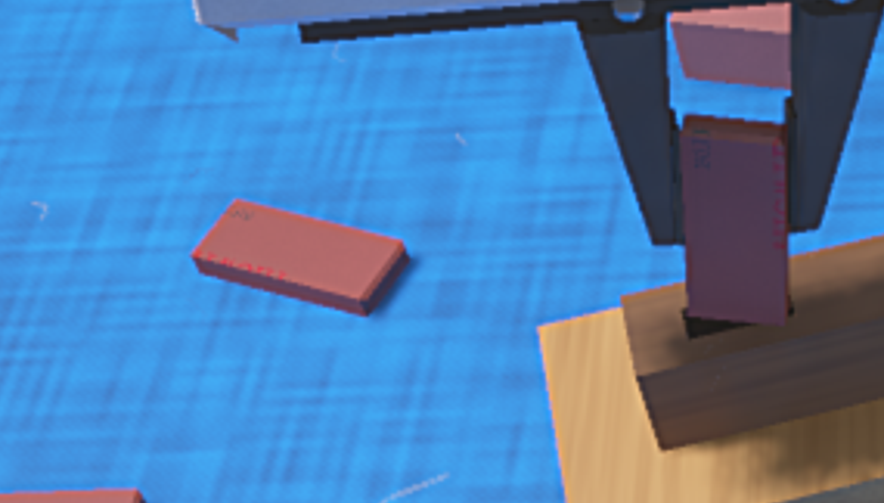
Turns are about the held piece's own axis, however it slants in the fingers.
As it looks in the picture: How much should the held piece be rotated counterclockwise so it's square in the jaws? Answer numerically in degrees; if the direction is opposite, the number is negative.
17.6
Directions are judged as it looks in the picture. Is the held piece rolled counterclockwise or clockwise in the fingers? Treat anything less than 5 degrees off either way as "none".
clockwise
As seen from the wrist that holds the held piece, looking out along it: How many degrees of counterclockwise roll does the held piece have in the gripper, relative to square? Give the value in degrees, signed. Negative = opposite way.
-17.6
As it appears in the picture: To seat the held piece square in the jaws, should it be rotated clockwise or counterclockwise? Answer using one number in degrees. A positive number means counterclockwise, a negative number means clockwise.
17.6
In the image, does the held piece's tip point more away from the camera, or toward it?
away
